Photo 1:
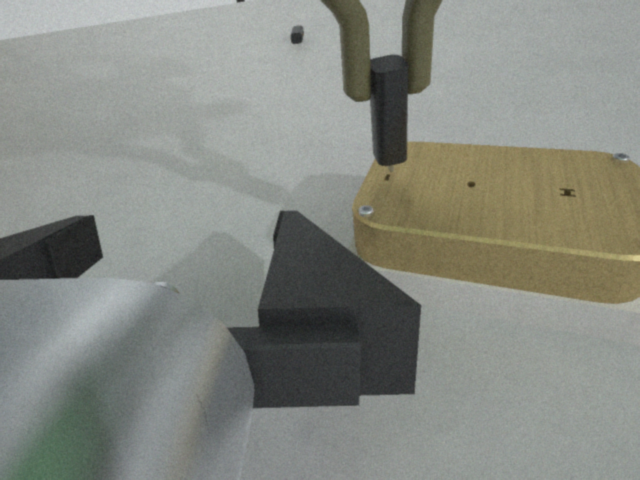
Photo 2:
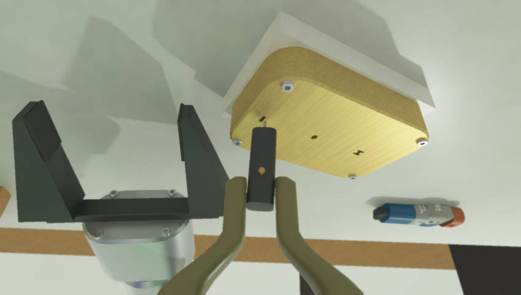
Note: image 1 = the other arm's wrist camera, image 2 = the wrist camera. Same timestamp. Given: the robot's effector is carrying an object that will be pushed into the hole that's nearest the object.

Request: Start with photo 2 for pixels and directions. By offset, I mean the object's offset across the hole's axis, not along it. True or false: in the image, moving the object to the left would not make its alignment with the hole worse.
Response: True

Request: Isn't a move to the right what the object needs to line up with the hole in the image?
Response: No

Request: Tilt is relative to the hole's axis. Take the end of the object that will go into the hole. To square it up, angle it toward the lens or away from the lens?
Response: Away from the lens

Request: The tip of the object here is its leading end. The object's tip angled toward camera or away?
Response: toward

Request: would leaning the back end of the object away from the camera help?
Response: no

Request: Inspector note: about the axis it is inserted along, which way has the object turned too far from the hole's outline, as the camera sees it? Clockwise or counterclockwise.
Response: counterclockwise

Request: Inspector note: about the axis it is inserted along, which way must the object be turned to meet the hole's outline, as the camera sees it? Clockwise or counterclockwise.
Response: clockwise

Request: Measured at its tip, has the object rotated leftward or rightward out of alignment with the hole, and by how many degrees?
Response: Rightward, 2°

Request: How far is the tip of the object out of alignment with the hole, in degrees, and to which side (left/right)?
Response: 2 degrees, right
